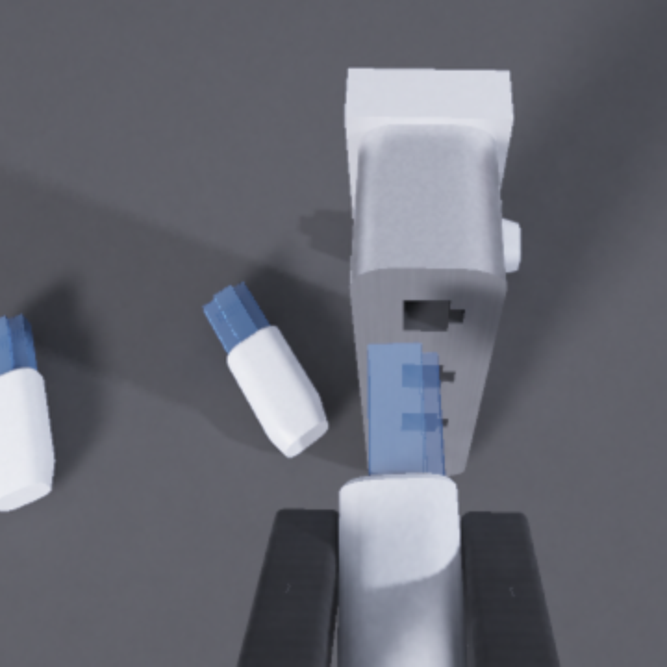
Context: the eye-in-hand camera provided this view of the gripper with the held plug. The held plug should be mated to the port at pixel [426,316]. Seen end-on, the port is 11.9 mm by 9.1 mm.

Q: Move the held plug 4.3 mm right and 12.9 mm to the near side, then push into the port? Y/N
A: No. That move goes the wrong way. Swing the held plug's tail end 3 degrees left and 2 degrees to the far side, pivoting on its leading end. Shift the held plug 4.3 mm right and 12.9 mm to the far side. Then slide it straight in.
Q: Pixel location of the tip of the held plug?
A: (394, 360)
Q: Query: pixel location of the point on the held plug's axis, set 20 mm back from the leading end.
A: (399, 540)
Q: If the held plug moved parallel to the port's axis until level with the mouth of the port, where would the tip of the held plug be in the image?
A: (396, 279)
